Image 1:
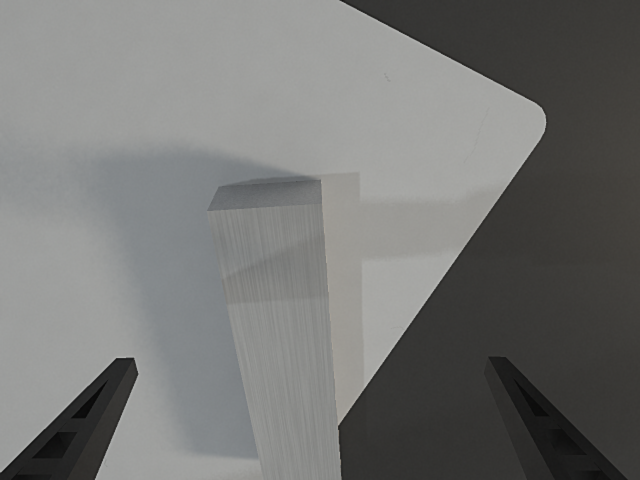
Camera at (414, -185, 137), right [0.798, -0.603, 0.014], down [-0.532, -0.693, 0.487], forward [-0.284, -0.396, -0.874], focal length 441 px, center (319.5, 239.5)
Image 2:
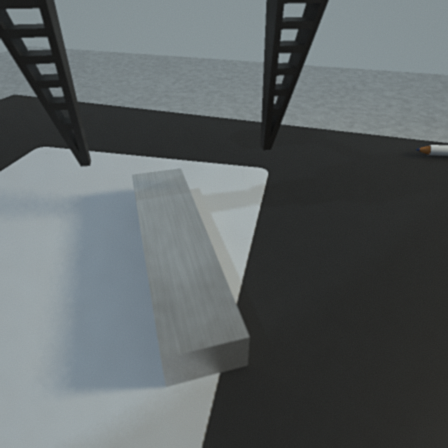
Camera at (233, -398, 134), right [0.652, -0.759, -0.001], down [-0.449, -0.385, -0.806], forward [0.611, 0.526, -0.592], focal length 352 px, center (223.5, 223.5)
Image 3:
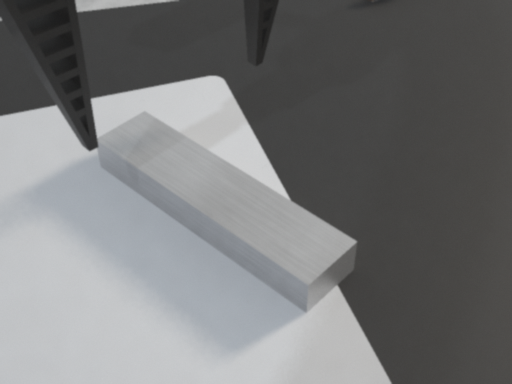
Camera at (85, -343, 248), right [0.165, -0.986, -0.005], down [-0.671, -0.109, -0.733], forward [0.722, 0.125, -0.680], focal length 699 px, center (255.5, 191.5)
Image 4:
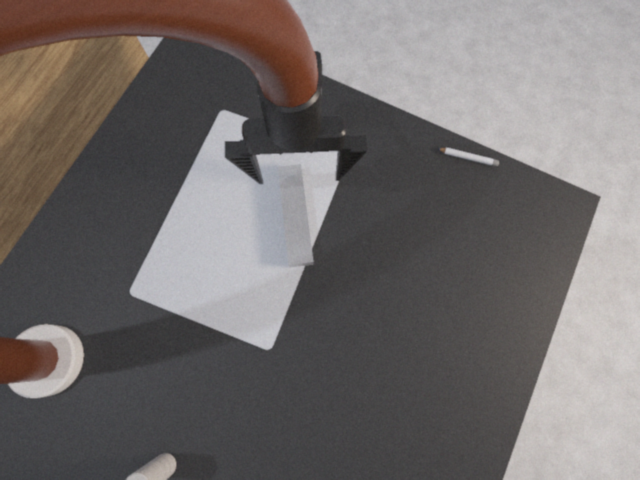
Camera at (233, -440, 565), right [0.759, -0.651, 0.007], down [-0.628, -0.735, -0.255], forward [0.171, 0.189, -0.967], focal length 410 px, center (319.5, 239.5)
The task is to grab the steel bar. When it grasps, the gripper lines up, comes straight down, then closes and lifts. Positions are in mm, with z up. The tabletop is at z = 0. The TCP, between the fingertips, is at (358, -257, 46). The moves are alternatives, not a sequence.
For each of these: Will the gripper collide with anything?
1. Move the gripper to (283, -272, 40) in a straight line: No
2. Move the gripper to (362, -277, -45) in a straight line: Yes
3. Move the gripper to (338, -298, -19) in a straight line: Yes
